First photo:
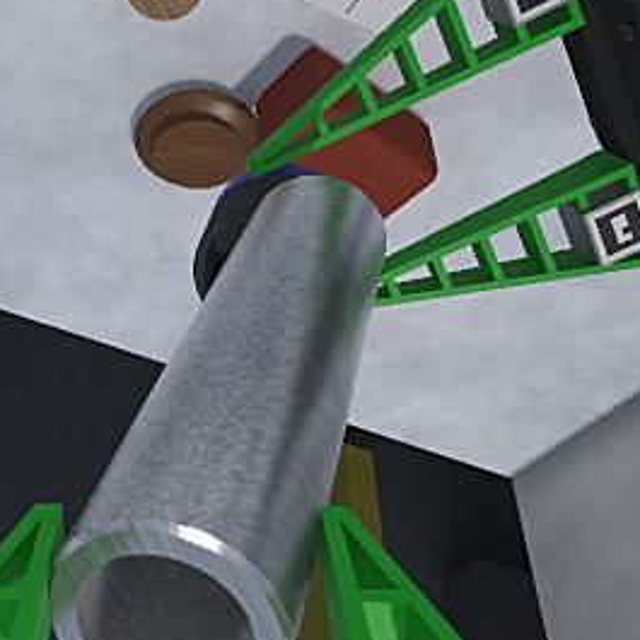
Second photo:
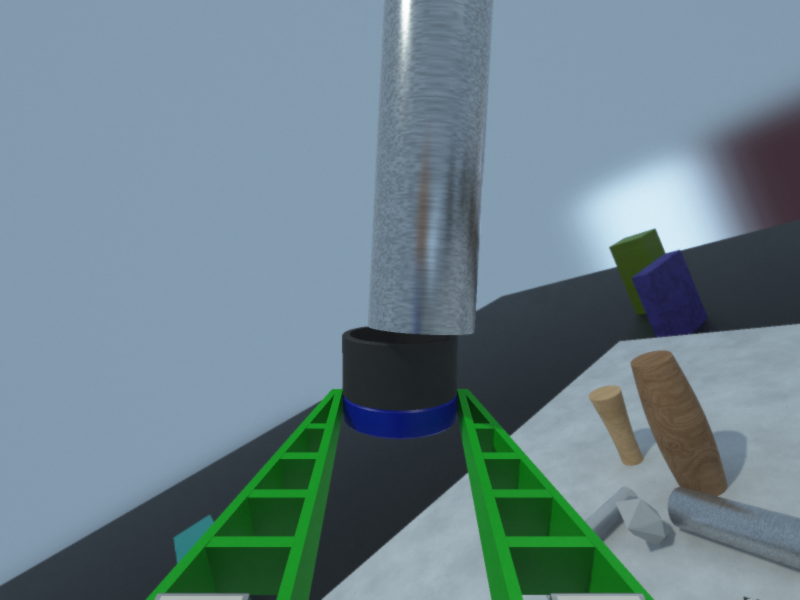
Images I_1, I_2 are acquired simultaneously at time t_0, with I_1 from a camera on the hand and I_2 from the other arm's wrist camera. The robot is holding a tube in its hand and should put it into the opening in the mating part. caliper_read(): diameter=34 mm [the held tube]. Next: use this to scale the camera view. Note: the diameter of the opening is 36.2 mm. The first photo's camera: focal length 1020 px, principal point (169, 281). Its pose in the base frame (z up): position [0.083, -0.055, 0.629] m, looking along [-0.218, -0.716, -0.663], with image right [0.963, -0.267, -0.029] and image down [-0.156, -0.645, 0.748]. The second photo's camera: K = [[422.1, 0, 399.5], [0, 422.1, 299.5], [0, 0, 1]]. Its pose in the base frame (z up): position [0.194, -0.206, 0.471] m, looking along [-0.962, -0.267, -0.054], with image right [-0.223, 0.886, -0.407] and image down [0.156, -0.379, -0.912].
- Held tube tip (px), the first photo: (317, 240)
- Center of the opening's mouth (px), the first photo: (270, 275)
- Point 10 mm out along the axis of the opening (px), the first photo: (266, 292)
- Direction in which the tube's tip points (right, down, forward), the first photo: [0.27, -0.41, 0.87]
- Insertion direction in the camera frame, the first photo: [0.20, -0.43, 0.88]
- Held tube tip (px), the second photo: (420, 328)
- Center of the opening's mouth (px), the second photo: (400, 333)
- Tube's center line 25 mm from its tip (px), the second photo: (424, 250)
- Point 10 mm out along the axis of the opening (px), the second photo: (400, 305)
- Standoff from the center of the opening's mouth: 4 mm
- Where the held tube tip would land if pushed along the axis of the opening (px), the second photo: (420, 341)
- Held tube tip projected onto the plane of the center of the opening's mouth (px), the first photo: (318, 233)

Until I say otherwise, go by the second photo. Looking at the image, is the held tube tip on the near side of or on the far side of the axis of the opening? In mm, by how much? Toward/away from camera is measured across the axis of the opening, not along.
16 mm to the near side

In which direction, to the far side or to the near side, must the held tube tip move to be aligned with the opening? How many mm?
16 mm to the far side

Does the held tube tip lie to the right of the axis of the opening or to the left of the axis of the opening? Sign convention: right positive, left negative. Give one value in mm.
7

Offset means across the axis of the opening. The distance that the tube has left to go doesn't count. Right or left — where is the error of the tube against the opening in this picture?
Right

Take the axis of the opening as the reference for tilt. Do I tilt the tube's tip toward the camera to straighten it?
No.

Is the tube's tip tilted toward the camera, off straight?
Yes.

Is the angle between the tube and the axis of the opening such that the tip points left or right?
Left
